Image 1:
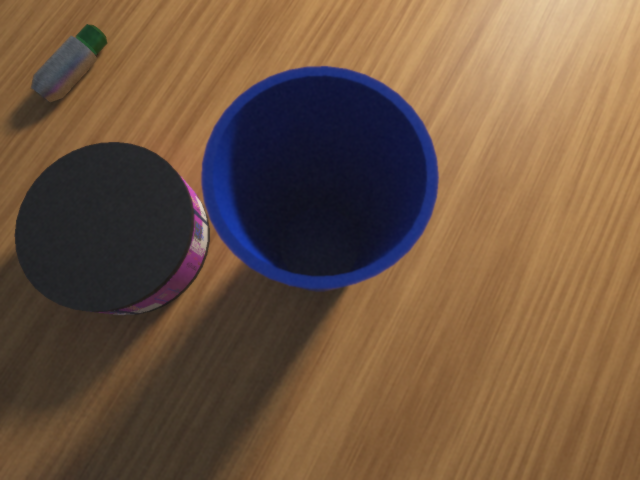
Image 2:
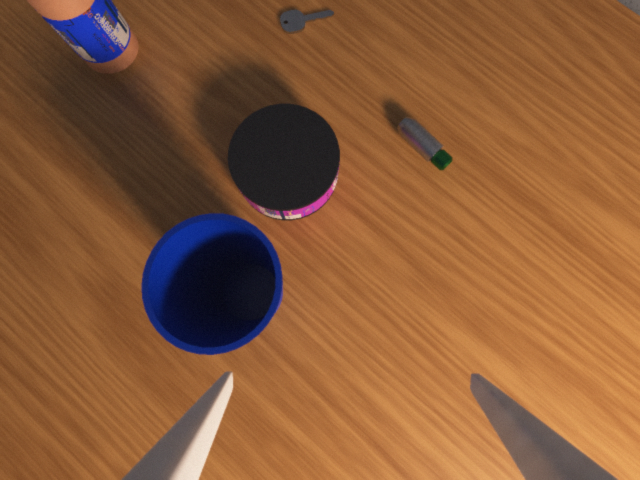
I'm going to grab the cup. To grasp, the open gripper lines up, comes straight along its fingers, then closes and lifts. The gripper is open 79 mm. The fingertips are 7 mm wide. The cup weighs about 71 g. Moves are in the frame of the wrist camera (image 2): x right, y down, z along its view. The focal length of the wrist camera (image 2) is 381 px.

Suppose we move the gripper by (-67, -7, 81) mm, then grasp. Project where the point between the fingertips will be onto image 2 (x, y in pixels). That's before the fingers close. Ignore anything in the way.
(215, 312)

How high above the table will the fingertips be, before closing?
95 mm

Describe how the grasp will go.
It's held firmly, and lifts cleanly.

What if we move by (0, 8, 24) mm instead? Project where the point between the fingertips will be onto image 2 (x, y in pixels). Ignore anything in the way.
(346, 378)

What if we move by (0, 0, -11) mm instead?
(354, 394)
